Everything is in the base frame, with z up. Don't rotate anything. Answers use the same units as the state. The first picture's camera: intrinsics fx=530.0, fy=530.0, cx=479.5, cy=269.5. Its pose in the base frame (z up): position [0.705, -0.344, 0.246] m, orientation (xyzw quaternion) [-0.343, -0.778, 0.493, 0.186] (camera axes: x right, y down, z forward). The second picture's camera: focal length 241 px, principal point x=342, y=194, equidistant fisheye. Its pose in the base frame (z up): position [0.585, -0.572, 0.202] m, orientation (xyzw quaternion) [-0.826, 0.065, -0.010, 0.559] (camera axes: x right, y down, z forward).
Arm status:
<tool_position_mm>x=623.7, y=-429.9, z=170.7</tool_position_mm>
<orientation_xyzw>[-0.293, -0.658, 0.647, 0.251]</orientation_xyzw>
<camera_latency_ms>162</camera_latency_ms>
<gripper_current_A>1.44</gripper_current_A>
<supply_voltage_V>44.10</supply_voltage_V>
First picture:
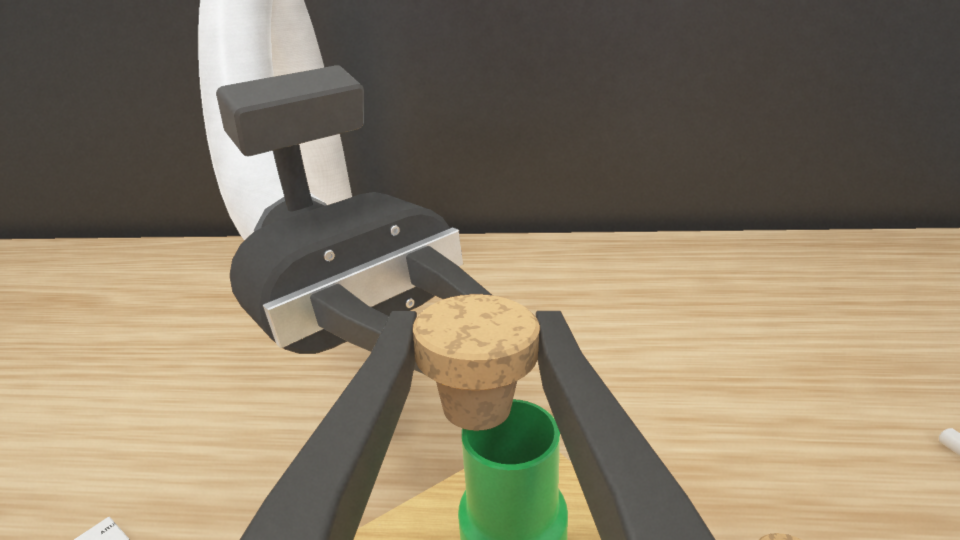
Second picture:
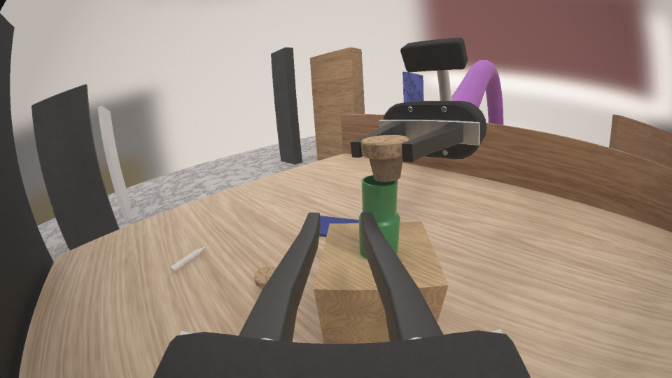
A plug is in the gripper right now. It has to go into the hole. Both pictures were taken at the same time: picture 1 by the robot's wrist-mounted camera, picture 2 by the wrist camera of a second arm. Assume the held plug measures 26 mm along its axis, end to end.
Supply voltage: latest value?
44.10 V
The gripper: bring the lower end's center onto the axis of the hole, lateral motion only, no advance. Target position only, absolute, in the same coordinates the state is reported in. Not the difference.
x=620.8, y=-420.8, z=170.7
